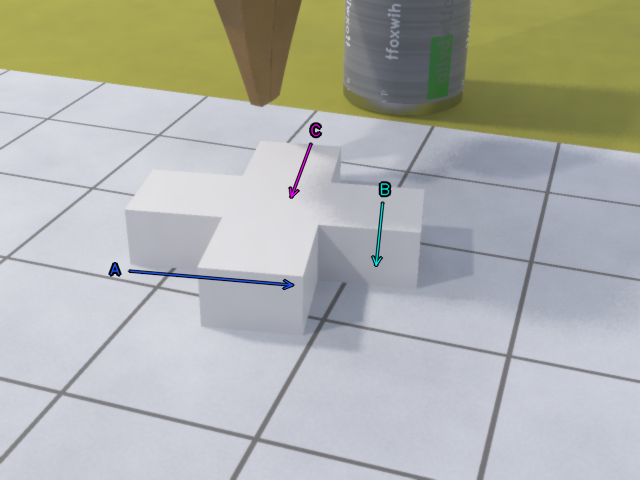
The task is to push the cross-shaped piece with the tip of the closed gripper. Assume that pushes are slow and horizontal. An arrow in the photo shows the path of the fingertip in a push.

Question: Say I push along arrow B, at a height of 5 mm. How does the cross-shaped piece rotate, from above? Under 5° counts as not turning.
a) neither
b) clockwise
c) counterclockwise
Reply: b
